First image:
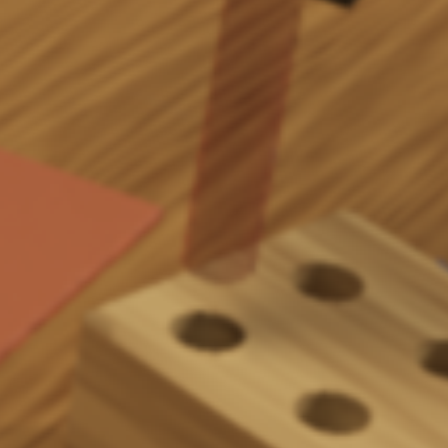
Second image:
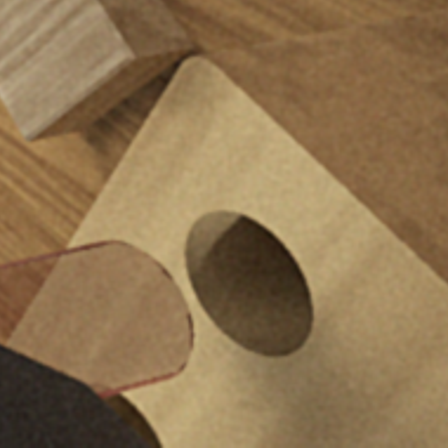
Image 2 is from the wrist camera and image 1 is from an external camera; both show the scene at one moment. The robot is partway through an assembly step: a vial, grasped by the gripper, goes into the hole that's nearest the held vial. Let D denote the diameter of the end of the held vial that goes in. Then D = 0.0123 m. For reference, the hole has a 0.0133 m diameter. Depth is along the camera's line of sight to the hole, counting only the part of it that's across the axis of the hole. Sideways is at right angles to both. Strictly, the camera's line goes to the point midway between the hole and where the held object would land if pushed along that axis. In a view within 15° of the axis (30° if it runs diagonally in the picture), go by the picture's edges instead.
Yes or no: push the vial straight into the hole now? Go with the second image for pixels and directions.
Yes. It's lined up and straight, so slide it straight in.
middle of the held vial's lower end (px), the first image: (217, 266)
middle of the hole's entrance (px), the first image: (207, 331)
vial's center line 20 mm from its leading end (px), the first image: (236, 161)
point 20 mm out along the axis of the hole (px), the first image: (225, 229)
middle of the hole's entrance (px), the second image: (245, 282)
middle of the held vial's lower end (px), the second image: (140, 307)
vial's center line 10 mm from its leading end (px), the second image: (52, 329)
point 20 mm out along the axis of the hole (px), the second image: (75, 324)
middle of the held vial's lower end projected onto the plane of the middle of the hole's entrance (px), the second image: (246, 280)
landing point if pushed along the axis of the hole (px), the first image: (206, 331)
